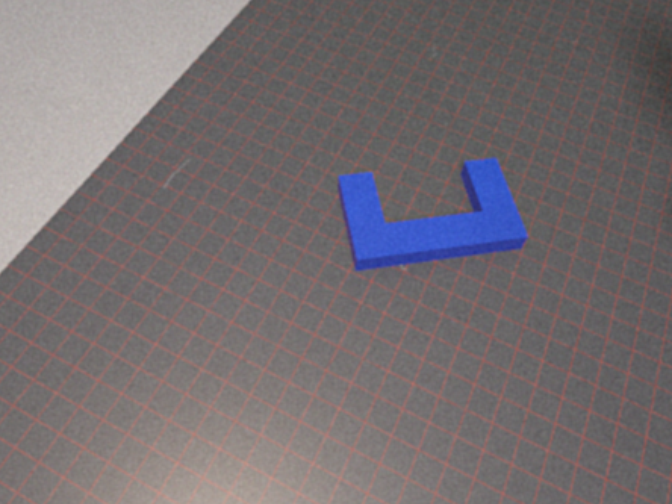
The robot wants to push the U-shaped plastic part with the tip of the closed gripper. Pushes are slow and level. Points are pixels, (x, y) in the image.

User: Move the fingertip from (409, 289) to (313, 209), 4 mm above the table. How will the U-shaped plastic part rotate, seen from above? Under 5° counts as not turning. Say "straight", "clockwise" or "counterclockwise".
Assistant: clockwise
